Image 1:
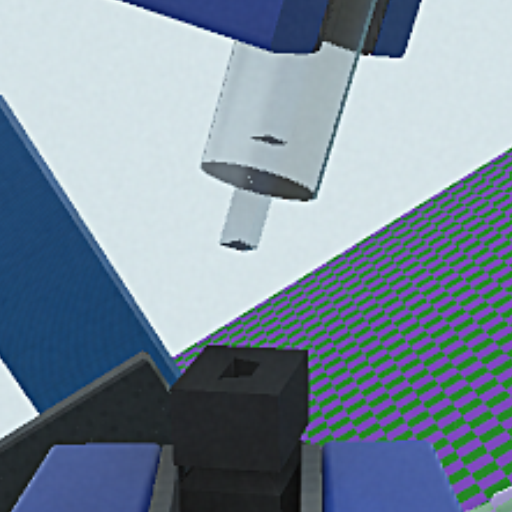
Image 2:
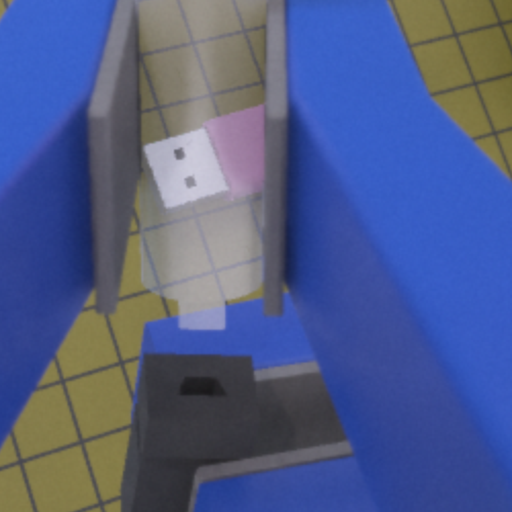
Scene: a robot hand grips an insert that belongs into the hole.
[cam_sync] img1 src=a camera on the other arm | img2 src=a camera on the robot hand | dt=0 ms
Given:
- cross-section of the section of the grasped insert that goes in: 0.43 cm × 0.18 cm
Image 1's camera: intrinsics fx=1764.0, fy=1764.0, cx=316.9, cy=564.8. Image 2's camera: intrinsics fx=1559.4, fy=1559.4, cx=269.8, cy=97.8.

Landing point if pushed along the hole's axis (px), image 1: (243, 363)
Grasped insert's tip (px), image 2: (202, 324)
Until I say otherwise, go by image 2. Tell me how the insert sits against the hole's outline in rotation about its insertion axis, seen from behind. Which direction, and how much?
Clockwise, 8 degrees
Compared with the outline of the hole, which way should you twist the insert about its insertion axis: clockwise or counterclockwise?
Twist it counterclockwise.
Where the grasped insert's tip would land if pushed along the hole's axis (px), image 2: (189, 386)
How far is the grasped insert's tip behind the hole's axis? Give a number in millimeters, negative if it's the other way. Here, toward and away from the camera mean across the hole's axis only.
-0.4
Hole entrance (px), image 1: (241, 368)
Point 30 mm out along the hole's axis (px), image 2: (250, 158)
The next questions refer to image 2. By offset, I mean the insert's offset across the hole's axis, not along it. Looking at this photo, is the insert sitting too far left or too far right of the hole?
It's sitting too far left.
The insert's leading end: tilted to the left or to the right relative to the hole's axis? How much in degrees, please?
Right, 10°
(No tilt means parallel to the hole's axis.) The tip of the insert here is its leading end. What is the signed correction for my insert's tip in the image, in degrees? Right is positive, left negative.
-10°
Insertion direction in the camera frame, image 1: [0.01, 0.91, 0.41]
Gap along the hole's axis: 9.0 mm
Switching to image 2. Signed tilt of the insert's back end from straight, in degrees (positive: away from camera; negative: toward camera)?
+15°
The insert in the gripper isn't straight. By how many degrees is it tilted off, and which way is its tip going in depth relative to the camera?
15°, tip toward the camera
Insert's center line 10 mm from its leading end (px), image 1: (278, 112)
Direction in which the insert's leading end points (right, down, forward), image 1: [-0.29, 0.89, 0.35]
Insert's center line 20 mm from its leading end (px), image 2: (201, 129)
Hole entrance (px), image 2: (201, 386)
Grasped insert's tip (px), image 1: (239, 246)
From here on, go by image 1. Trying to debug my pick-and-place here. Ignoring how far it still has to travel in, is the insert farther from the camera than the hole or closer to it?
Farther
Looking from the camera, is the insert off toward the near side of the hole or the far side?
Far side
